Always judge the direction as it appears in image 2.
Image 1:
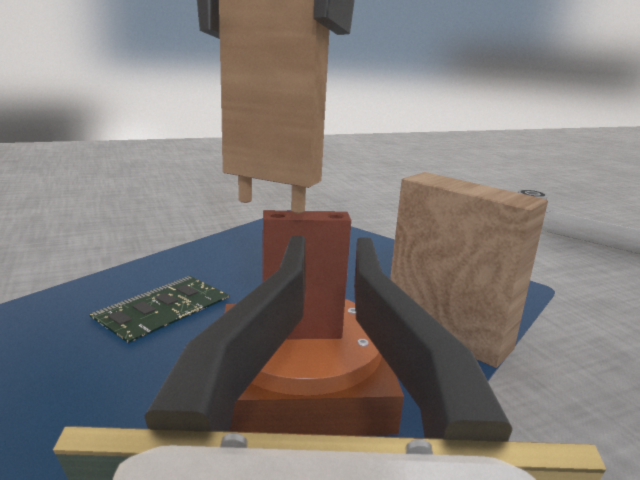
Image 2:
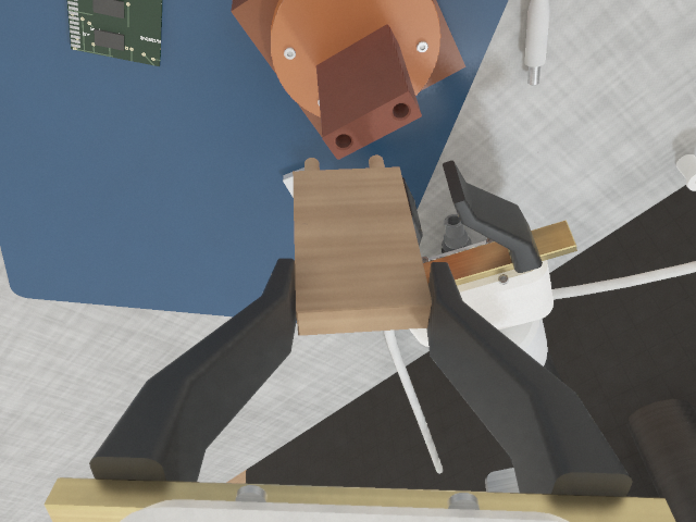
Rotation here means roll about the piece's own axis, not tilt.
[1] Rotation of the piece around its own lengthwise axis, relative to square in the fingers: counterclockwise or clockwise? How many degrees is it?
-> 1° clockwise
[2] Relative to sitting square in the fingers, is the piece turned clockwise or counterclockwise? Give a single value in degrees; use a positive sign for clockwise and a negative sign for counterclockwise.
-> 1
